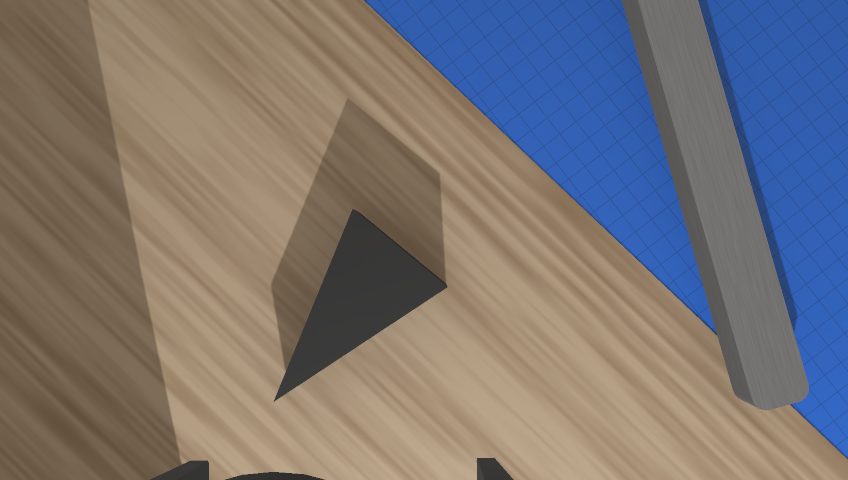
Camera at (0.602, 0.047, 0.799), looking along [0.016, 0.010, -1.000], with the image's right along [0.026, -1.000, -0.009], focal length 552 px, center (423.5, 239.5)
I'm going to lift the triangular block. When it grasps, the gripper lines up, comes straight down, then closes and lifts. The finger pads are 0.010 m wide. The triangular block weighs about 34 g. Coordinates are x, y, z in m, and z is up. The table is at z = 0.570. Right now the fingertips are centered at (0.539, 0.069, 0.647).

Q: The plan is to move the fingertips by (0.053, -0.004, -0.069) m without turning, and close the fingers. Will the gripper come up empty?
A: No

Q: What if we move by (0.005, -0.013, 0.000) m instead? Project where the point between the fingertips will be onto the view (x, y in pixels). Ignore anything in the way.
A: (390, 458)

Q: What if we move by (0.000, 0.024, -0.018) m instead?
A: (273, 449)
